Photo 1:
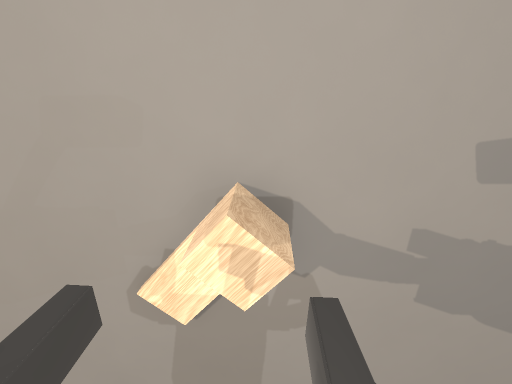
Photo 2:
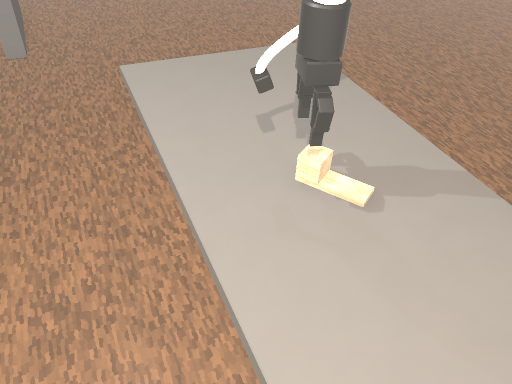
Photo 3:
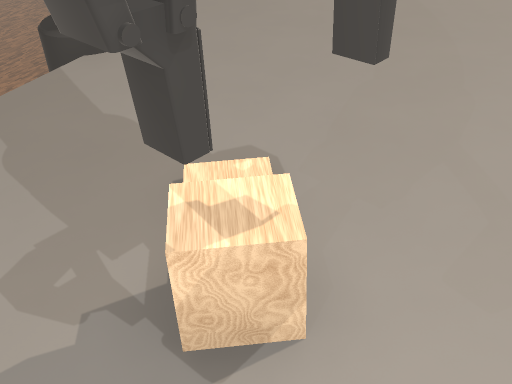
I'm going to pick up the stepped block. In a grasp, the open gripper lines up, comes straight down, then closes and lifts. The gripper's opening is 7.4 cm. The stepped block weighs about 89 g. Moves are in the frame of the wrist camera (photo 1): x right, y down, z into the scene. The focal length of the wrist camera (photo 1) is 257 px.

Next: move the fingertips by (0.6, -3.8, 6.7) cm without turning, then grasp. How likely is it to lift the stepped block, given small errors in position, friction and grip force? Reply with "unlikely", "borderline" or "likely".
unlikely
